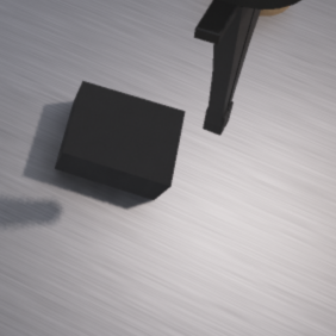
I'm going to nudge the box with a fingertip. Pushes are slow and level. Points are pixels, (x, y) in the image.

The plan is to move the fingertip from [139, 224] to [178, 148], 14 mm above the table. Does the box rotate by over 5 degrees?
Yes.
